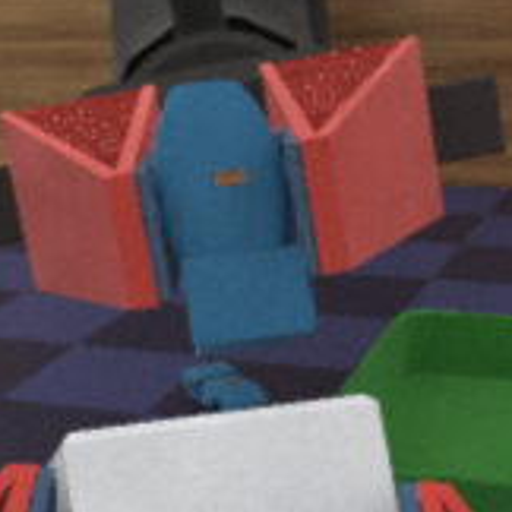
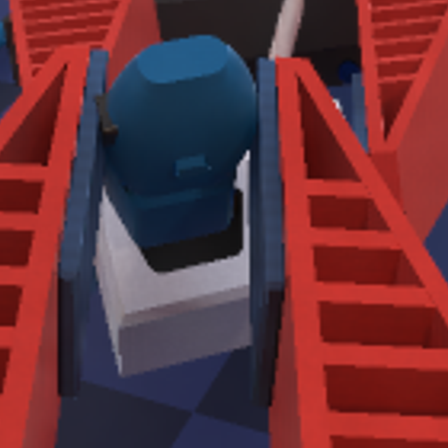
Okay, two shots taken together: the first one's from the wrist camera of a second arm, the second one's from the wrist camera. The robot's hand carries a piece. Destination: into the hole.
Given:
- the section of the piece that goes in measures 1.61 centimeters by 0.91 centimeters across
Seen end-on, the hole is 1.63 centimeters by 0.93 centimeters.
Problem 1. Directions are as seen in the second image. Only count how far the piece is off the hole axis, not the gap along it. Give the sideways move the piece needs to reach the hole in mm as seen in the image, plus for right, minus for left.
+2.0 mm
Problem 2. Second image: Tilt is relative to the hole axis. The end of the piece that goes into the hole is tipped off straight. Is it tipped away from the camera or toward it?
toward
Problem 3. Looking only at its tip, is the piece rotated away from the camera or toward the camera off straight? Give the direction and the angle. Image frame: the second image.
Toward the camera, 2.5°
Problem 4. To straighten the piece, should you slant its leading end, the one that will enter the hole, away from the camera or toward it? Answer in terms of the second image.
away
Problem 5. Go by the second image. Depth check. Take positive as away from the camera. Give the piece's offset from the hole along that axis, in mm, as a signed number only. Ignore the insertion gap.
-1.4
